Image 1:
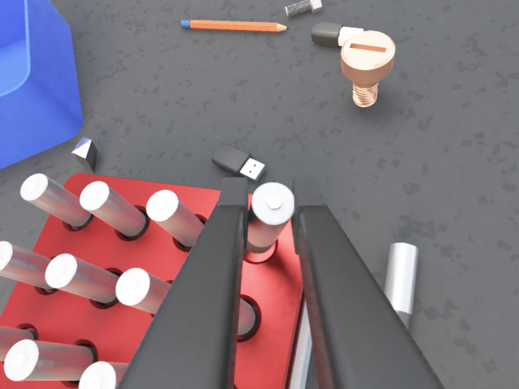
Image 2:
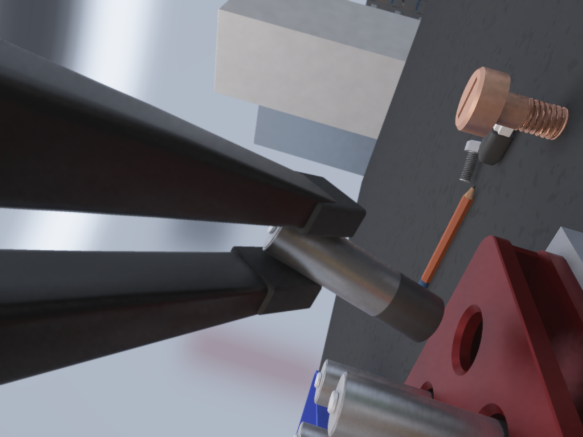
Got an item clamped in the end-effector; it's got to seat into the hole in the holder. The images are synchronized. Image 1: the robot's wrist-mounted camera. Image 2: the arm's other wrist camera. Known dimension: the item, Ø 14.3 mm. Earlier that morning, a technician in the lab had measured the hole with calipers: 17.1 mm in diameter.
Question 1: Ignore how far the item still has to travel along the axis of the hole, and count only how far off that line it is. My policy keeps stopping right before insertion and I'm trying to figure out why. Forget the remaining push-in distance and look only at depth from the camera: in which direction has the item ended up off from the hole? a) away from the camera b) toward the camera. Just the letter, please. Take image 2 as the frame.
b

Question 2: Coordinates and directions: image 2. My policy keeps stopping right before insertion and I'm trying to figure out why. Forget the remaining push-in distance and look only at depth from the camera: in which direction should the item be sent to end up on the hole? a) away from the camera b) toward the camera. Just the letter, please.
a

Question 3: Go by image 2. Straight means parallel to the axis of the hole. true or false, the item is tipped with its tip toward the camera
false

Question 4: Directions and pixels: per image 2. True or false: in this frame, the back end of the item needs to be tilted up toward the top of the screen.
False
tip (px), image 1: (258, 238)
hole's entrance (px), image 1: (257, 243)
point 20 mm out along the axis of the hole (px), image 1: (247, 228)
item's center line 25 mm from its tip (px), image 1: (264, 223)
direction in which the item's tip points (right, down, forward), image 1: [-0.11, 0.33, 0.94]
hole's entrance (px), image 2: (466, 339)
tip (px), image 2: (427, 319)
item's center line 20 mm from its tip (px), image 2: (369, 283)
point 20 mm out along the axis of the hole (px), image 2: (398, 318)
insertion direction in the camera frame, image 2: [0.96, 0.29, -0.05]
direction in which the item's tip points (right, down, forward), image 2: [0.84, 0.52, 0.16]
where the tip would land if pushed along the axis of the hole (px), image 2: (472, 333)
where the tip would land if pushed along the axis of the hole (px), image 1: (263, 246)

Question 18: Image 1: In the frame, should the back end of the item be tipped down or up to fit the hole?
up

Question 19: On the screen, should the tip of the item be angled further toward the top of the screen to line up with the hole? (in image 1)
No
